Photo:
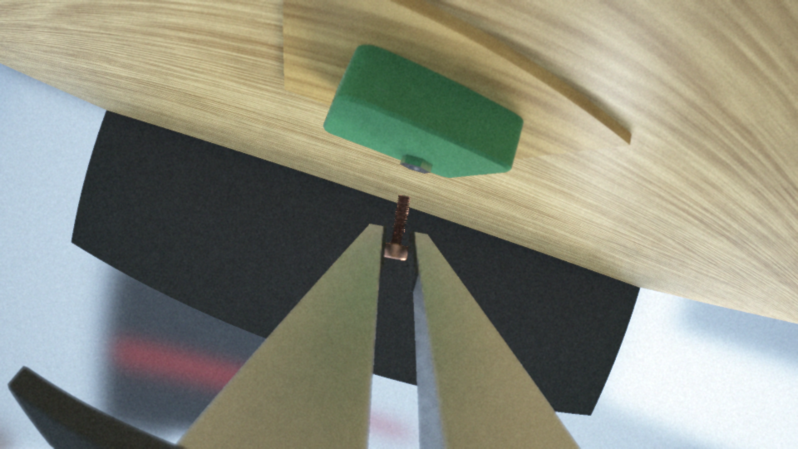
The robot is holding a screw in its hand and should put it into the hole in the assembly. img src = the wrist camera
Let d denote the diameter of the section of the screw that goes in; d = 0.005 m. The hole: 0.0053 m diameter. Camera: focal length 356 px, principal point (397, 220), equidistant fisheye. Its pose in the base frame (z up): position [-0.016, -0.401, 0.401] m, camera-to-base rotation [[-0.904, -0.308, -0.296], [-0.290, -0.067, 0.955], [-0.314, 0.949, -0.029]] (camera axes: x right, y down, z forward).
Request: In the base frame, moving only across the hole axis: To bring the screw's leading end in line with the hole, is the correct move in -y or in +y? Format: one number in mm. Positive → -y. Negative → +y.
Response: 3.0
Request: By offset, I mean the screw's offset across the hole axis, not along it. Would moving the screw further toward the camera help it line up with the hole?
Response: Yes
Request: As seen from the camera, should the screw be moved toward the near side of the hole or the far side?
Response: near
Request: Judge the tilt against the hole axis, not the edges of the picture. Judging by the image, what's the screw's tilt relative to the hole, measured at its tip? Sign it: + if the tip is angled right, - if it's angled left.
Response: -8°
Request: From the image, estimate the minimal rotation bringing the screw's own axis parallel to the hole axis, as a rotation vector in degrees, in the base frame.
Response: [-4, 7, 0]
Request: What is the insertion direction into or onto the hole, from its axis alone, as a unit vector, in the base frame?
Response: [0.00, 0.00, -1.00]
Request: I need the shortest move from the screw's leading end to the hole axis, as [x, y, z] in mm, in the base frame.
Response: [0.6, -3.0, 0.0]
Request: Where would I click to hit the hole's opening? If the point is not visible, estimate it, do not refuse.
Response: (414, 168)
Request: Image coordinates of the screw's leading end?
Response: (404, 195)
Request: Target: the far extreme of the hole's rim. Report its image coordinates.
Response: (414, 169)
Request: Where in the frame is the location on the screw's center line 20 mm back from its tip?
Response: (395, 249)
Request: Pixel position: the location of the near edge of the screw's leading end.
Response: (404, 195)
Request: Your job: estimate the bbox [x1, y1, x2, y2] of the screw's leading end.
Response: [398, 194, 411, 197]
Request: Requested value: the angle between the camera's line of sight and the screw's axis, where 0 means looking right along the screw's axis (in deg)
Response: 83°
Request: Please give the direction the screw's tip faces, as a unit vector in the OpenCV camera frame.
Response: [0.18, -0.98, 0.05]
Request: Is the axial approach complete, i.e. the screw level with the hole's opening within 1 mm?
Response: No
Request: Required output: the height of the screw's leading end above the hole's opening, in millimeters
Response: 10.5 mm
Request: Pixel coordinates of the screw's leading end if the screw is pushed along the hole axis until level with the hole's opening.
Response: (413, 169)
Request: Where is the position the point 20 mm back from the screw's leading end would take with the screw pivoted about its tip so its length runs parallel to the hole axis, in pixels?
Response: (387, 247)
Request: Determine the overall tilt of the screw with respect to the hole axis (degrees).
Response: 8°
